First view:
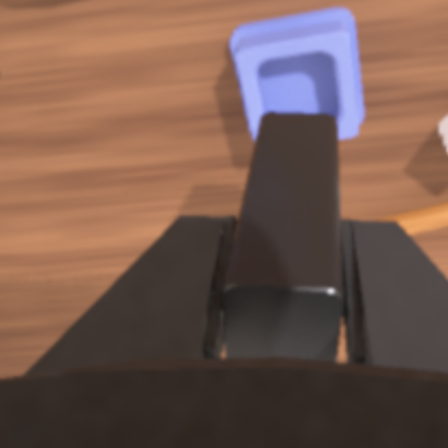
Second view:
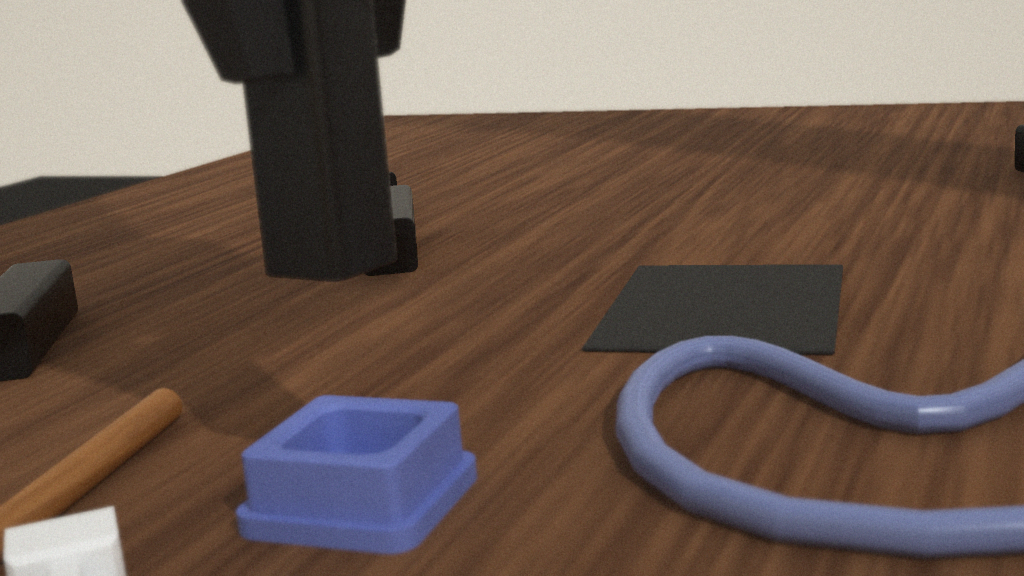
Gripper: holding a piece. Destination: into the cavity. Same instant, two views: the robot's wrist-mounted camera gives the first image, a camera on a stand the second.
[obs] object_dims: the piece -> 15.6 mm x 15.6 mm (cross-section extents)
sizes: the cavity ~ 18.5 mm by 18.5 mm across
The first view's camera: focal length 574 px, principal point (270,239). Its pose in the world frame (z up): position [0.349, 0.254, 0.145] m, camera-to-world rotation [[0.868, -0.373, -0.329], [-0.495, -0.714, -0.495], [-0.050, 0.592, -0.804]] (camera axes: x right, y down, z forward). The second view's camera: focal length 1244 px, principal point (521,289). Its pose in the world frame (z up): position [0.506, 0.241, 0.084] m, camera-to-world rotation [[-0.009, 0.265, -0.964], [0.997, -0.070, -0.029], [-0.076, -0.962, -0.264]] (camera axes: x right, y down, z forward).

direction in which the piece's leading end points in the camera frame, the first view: [0.08, -0.60, 0.80]
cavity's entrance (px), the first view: (298,95)
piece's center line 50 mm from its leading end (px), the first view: (282,322)
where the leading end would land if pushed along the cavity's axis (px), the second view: (351,427)
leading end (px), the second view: (332,268)
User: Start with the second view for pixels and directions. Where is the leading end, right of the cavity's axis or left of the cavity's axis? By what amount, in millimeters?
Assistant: 0 mm
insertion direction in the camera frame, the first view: [0.05, -0.59, 0.80]
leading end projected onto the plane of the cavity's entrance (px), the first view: (299,97)
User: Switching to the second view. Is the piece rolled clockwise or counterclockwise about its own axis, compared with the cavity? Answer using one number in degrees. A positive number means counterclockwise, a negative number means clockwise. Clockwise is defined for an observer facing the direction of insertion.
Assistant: -11
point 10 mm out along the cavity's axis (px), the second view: (346,367)
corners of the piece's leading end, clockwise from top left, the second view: (259,276), (325,254), (403,259), (339,282)
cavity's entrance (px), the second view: (353,427)
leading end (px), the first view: (297,147)
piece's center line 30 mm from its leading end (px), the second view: (310,70)
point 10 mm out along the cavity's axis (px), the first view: (298,112)
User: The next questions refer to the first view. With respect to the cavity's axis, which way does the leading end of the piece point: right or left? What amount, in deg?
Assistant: right, 2°
